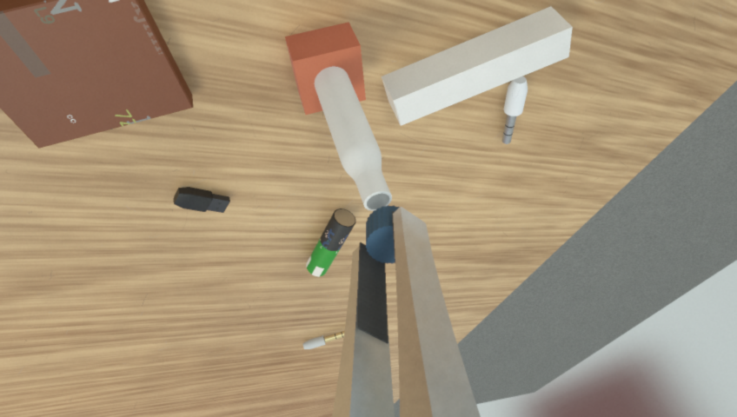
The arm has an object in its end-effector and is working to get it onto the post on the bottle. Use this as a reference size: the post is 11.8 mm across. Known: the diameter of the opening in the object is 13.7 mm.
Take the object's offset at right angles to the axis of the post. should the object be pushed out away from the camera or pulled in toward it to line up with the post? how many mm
pulled in toward the camera, 1.6 mm
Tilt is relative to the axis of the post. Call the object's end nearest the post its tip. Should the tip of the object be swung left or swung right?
It should be swung left.
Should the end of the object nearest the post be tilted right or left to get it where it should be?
left
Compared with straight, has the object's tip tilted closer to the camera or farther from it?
Farther from the camera.
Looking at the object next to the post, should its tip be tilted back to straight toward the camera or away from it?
Its tip should be tilted back toward the camera.
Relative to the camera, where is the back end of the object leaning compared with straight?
Toward the camera
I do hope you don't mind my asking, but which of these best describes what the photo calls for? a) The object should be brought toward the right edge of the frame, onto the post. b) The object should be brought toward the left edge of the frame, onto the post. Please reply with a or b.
b
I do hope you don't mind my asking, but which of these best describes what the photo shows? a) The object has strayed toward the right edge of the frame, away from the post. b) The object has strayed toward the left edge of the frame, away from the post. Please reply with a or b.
a
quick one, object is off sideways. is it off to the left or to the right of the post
to the right
